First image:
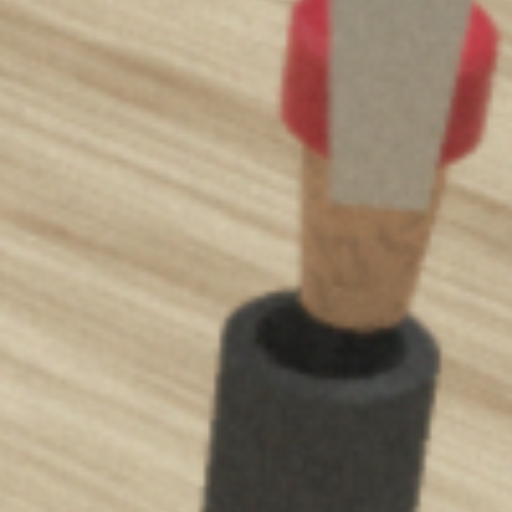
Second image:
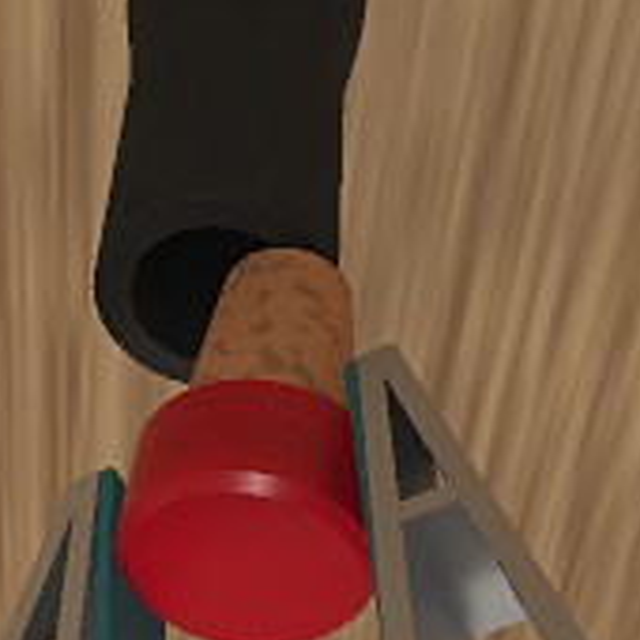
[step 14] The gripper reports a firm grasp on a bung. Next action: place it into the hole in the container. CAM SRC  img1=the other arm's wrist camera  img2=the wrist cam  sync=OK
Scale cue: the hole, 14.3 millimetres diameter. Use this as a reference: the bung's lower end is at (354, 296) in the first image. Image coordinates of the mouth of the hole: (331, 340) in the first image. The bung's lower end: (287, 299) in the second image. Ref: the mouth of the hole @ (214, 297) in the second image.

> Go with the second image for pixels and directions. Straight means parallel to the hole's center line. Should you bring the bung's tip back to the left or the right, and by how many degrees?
The left, 4°
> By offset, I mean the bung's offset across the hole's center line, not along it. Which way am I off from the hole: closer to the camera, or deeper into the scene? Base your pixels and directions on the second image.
Closer to the camera.
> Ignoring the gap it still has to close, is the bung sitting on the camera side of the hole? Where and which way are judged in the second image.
Yes
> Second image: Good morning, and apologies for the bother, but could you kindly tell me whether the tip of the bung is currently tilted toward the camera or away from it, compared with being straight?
Toward
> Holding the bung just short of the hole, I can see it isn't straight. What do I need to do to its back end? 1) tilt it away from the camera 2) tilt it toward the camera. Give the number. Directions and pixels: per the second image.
2
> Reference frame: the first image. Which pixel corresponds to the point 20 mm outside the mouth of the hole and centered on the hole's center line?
(357, 147)
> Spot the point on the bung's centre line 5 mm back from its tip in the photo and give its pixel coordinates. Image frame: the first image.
(361, 252)
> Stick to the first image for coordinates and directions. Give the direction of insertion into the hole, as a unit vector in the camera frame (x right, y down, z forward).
[-0.09, 0.83, 0.55]
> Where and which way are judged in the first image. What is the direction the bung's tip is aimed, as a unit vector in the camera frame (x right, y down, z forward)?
[-0.09, 0.78, 0.62]
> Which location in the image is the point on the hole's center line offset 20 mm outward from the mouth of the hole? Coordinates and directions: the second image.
(197, 461)
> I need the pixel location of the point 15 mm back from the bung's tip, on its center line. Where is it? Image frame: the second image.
(267, 427)
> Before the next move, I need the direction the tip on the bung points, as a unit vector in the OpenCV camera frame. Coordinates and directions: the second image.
[0.15, -0.74, 0.66]
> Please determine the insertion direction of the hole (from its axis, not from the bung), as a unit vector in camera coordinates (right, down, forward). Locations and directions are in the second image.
[0.09, -0.71, 0.70]
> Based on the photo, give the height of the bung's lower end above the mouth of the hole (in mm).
2
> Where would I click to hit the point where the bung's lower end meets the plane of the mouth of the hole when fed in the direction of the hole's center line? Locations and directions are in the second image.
(288, 287)
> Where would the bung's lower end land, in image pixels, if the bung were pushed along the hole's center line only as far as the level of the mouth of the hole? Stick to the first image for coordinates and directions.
(352, 311)
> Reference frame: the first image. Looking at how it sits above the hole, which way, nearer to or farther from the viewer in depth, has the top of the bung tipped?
Toward the viewer
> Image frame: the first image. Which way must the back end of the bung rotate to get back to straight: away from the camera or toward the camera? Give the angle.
Away from the camera, 5°
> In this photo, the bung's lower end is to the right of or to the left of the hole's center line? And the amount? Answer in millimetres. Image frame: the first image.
2 mm right
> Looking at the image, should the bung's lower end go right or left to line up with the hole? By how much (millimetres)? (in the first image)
2 mm left
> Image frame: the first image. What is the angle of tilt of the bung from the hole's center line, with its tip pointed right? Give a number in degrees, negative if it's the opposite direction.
-1
